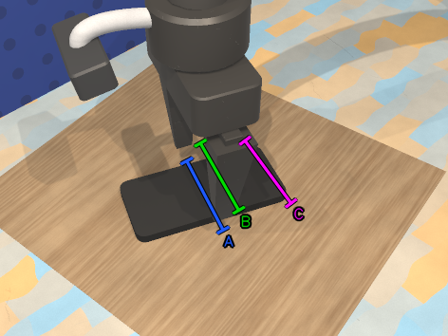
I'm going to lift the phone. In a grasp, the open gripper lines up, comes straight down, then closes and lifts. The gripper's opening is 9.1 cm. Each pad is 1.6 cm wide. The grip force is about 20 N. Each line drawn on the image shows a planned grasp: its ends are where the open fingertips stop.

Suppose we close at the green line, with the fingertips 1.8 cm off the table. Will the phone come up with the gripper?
No
